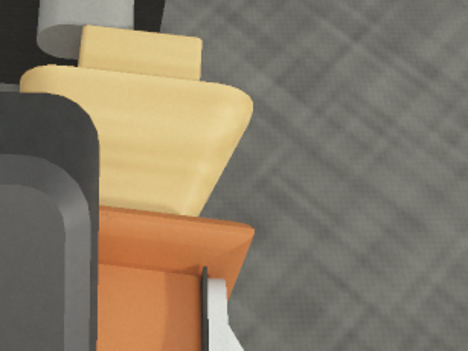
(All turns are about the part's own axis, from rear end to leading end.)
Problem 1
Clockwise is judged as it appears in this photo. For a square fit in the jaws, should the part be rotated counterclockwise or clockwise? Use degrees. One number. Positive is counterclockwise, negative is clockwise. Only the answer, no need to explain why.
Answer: 4.5

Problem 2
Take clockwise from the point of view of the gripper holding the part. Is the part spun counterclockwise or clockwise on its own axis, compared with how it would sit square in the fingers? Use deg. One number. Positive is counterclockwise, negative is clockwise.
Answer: -4.5

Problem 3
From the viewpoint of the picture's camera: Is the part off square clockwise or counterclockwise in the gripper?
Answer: Clockwise

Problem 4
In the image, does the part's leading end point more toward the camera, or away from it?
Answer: Away
